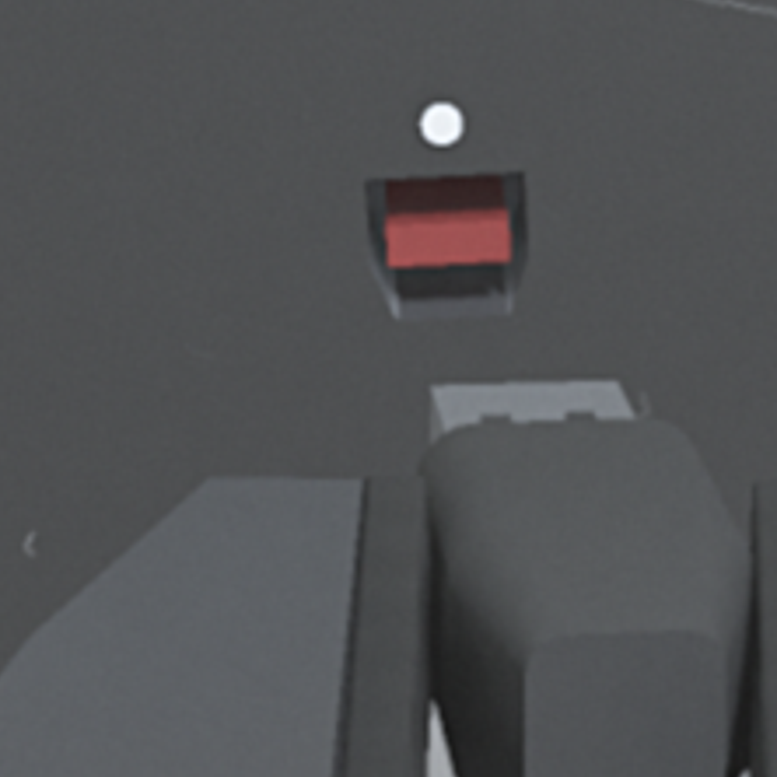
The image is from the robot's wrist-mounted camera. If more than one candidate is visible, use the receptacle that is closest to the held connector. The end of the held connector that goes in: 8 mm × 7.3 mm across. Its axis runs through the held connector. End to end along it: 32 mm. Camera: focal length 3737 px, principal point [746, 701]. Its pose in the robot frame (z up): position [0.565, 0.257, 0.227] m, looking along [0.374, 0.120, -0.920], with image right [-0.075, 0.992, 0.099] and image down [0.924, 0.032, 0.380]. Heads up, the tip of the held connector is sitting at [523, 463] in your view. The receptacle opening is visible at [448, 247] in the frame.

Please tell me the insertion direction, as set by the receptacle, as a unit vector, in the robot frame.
[0.00, 0.00, -1.00]
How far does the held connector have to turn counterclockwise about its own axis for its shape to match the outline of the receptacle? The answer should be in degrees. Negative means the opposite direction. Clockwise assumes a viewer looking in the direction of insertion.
3
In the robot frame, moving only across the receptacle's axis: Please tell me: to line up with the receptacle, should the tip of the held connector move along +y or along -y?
-y
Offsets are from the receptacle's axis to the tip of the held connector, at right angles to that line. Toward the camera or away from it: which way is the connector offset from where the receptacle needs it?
Toward
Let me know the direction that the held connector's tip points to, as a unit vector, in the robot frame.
[0.03, -0.07, -1.00]
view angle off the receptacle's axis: 16°
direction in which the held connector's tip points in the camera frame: [-0.17, -0.35, 0.92]
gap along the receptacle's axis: 39 mm
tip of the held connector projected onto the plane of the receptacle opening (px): [490, 224]
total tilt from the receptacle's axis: 4°
